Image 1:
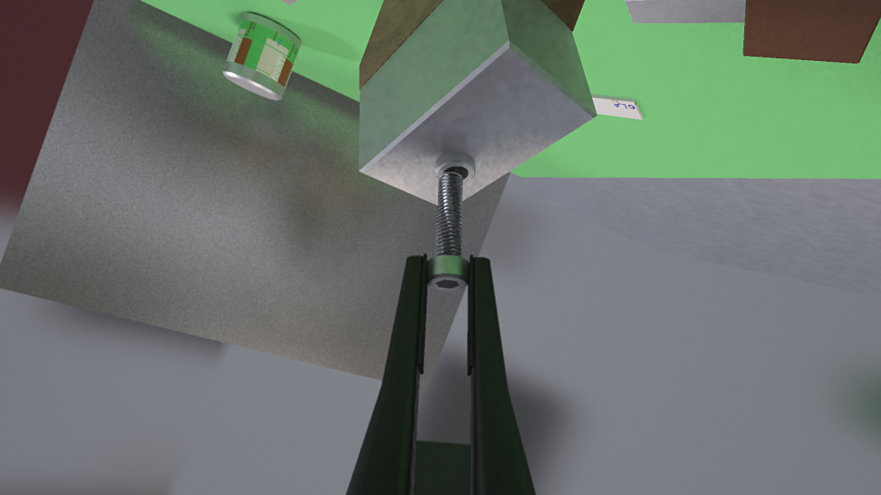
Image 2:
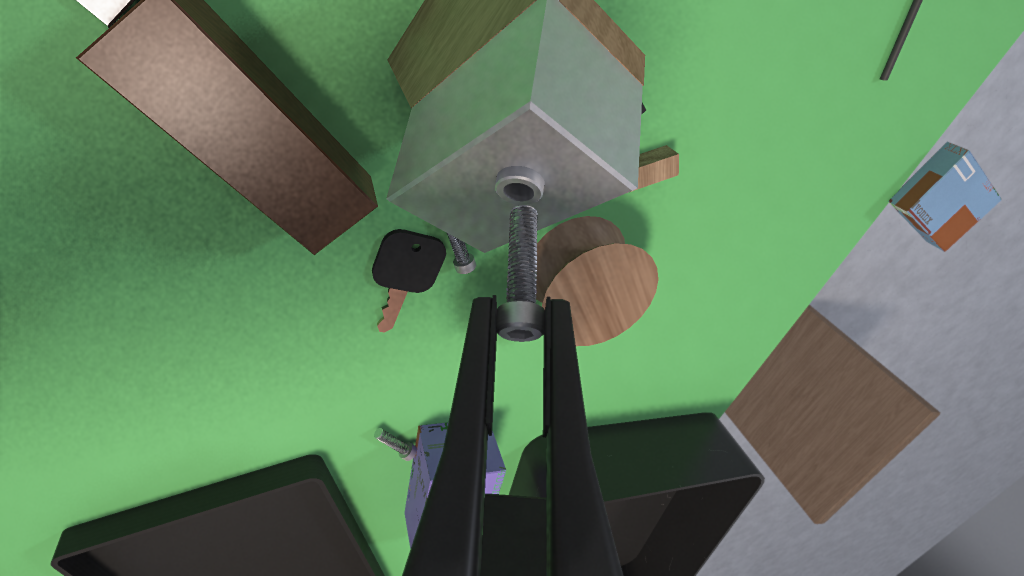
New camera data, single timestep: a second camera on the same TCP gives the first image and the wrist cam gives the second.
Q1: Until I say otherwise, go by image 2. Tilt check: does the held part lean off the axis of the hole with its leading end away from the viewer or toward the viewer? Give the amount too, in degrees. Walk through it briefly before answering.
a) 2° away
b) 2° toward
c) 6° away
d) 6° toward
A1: If it were straight, the held part would be seen about 58° from end-on
It's seen about 56° from end-on
Its rear end leans 58 - 56 = 2° toward the viewer, so its leading end points away from the viewer
Answer: a

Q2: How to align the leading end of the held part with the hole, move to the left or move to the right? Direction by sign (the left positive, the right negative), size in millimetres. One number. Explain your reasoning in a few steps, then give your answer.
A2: Leading end at [523, 212], hole at [518, 192]
Gap along the axis ≈ 3.1 mm
Pushed straight in, it lands at [525, 200]
Its miss has a component of 8.1 px to the right
Scale that way ≈ 4.72 px/mm
Offset = 8.1 / 4.72 = 1.7 mm
Answer: 1.7

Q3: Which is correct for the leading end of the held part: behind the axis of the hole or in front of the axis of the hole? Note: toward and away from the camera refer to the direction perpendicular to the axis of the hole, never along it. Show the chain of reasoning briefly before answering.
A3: Image 2: leading end at [523, 212], hole at [518, 192]
Image 1: leading end at [450, 178], hole at [455, 174]
Let g be the gap along the axis, d the offset away from image 2's camera, and s the offset to the right in image 2
s ≈ 1.7 mm
In image 2 it looks 4.0 mm out along the axis: 0.82 g + 0.57 d - 0.01 s = 4.0
In image 1 it looks 0.8 mm out along the axis: 0.81 g - 0.58 d - 0.09 s = 0.8
Solving: g = 3.1 mm, d = 2.6 mm
Answer: behind

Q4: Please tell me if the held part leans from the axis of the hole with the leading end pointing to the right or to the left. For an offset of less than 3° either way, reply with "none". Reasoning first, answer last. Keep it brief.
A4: Leading end at [523, 212]
20 mm back along its center line: [521, 298]
If it were straight, that would be at [510, 298]
The difference has a component of 10.4 px to the right
At about 5.11 px/mm, that's 10.4 / 5.11 = 2.0 mm
Its rear end leans asin(2.0 / 20) = 6° that way, so its leading end points to the left
Answer: left

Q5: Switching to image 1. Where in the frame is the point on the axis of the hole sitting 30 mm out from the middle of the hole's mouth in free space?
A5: [467, 284]

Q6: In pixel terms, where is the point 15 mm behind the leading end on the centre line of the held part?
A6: [449, 232]

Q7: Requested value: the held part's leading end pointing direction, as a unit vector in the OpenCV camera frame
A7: [0.03, -0.90, 0.44]

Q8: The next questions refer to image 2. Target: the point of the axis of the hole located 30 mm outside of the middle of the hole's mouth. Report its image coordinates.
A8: [497, 325]

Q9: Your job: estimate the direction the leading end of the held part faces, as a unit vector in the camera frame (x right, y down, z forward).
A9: [0.03, -0.90, 0.44]

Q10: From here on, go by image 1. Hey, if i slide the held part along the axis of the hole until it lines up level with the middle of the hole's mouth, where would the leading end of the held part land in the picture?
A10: [449, 167]

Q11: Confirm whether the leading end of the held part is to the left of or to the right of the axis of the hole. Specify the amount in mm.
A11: left, 1.3 mm

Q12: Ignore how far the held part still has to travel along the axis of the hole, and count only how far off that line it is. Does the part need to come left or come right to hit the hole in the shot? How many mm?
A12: Right, 1.3 mm
